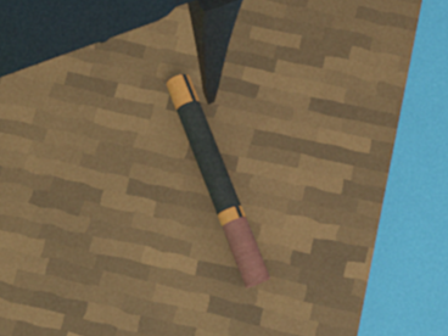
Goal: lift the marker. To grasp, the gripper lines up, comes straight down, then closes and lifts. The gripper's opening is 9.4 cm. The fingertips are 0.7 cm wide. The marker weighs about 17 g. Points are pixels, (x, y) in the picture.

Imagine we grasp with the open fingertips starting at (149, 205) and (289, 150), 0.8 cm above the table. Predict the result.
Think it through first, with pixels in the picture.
Way in: clear.
The fingers overlap it by 0.8 cm from their tips.
Width at the pads: 1.5 cm
Once gripped, the pads press on it head-on.
Weight: about 17 g
Center of mass: (216, 178), 0.0 cm horizontally from the middle of where it's gripped
The pads can hold that.
Answer: It's held firmly, and lifts cleanly.
